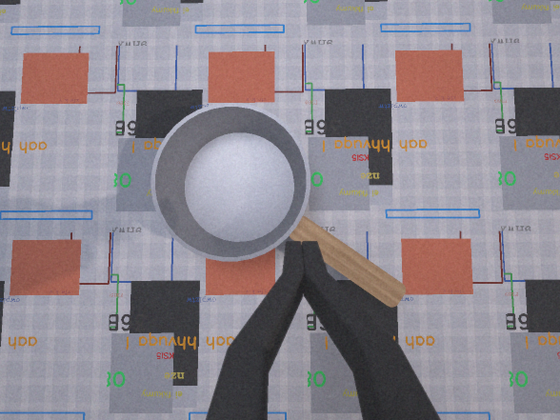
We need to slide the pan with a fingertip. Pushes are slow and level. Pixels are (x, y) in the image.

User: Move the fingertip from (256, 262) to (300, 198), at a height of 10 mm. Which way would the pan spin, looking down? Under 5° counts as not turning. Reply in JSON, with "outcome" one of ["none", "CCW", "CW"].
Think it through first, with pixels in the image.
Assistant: In the image, it goes mostly up.
The center of mass is at (243, 189).
The push's line passes right of the center of mass.
Pushing up, right of the center of mass, turns it counterclockwise.
Answer: {"outcome": "CCW"}
